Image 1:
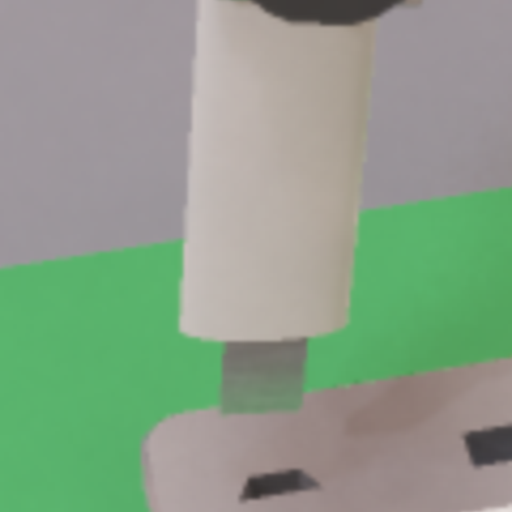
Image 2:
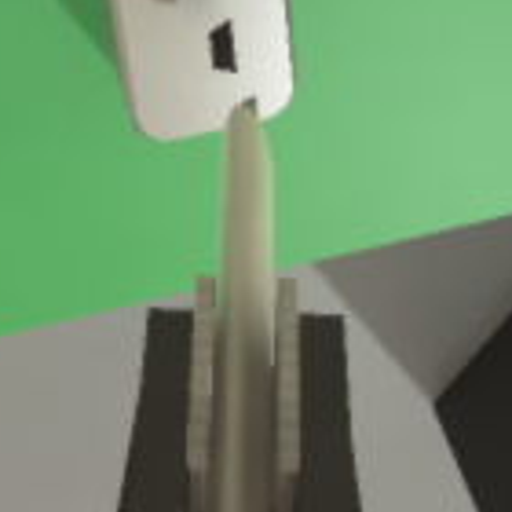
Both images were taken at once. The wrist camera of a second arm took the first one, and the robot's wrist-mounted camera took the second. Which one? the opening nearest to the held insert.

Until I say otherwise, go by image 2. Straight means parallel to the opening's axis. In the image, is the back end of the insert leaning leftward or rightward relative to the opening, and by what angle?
Leftward, 12°

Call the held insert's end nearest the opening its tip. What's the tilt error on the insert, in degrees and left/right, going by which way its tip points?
12° right

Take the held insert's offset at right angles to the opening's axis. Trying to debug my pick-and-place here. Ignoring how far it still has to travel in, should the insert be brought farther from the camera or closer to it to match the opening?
Closer

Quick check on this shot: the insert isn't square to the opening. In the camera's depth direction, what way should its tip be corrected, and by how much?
Toward the camera, 11°

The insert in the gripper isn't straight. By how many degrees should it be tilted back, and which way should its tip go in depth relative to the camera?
11°, tip toward the camera
